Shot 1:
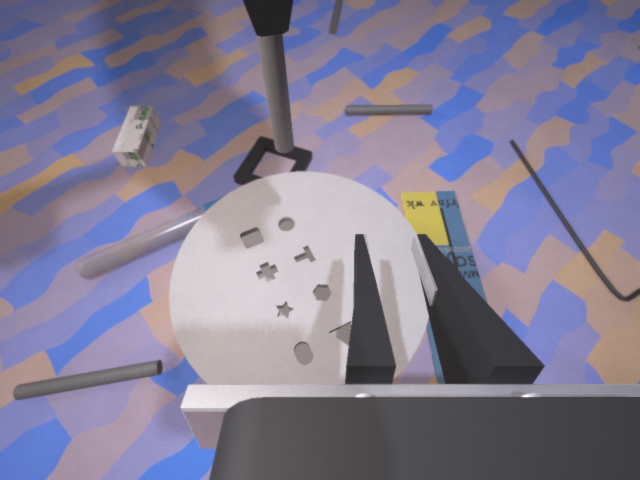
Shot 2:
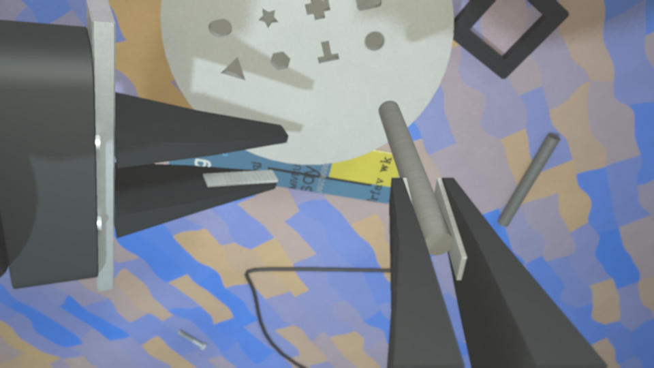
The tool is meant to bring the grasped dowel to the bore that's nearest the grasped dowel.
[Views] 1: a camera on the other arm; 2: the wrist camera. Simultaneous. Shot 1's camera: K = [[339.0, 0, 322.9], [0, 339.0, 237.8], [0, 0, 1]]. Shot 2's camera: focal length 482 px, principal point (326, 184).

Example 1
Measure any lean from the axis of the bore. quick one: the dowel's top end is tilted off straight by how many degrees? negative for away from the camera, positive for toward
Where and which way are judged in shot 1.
-3°
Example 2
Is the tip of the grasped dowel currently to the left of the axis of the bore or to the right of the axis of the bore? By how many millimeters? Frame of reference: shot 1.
4.0 mm right
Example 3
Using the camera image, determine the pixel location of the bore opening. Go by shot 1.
(286, 223)
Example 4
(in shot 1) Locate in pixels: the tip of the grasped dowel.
(284, 146)
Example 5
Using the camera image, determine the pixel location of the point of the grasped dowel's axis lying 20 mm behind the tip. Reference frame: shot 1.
(278, 101)
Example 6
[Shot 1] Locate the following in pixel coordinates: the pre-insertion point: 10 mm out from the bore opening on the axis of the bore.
(285, 213)
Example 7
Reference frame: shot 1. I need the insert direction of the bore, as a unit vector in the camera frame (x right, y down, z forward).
[-0.01, 0.48, 0.88]
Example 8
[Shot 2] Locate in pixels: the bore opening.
(374, 41)
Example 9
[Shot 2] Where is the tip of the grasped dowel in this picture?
(388, 110)
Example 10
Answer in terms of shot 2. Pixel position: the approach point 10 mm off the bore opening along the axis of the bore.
(376, 50)
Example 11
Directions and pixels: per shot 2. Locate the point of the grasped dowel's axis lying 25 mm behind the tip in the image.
(402, 147)
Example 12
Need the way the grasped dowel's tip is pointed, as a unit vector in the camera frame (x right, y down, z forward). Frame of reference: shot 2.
[-0.07, -0.59, 0.80]
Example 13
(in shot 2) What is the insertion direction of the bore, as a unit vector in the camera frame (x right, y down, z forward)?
[-0.01, -0.59, 0.80]
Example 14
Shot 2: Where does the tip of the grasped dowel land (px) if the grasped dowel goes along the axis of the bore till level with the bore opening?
(374, 50)
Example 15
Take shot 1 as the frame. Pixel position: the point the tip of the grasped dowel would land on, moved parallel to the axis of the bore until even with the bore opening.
(294, 222)
